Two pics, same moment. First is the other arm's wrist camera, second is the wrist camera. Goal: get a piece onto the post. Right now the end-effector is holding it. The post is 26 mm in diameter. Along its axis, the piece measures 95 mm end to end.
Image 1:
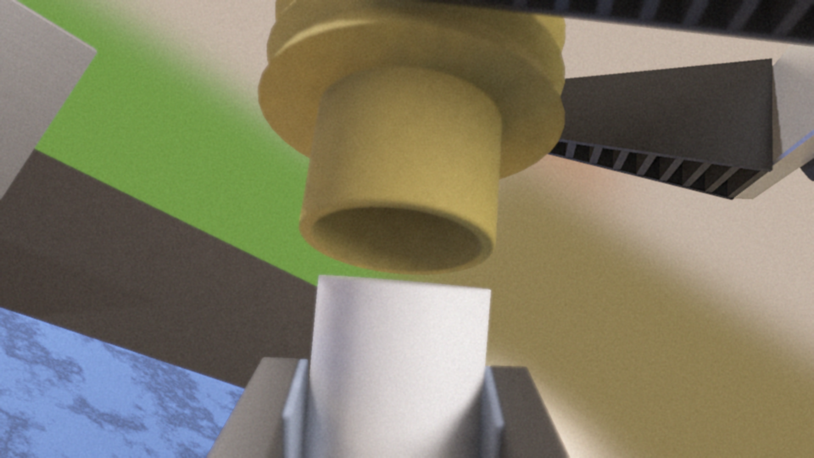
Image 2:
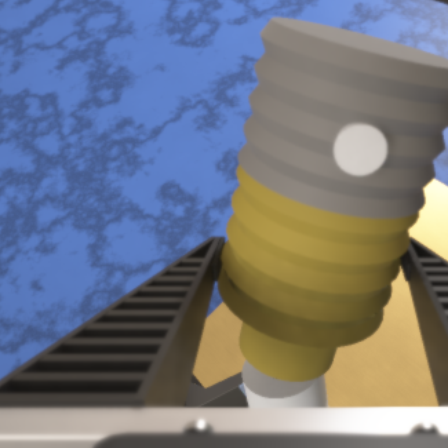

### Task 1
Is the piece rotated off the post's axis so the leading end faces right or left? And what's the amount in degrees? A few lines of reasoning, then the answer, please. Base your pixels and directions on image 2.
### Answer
Leading end at (286, 346)
50 mm back along its center line: (324, 206)
If it were straight, that would be at (263, 205)
The difference has a component of 60.1 px right
At about 3.63 px/mm, that's 60.1 / 3.63 = 16.6 mm
Its rear end leans asin(16.6 / 50) = 19° that way, so its leading end points left
So: left, 19°
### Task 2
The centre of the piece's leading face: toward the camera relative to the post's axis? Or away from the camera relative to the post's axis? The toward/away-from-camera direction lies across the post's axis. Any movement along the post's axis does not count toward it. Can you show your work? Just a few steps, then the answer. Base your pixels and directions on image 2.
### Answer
Image 2: leading end at (286, 346), post at (282, 366)
Image 1: leading end at (396, 242), post at (404, 282)
Let g be the gap along the axis, d the offset away from image 2's camera, and s the offset to the right in image 2
s ≈ 2.5 mm
In image 2 it looks 5.6 mm out along the axis: 0.73 g + 0.69 d - 0.01 s = 5.6
In image 1 it looks -1.8 mm across the axis (right is positive): -1.0 d = -1.8
Solving: g = 6.0 mm, d = 1.8 mm
So: away
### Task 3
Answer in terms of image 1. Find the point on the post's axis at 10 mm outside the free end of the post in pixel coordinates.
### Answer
(410, 217)
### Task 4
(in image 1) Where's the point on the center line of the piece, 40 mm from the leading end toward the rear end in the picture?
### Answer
(419, 32)
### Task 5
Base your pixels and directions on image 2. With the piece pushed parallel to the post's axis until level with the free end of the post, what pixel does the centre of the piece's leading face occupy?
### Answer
(289, 360)
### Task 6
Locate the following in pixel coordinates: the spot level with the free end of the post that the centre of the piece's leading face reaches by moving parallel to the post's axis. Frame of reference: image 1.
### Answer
(393, 281)
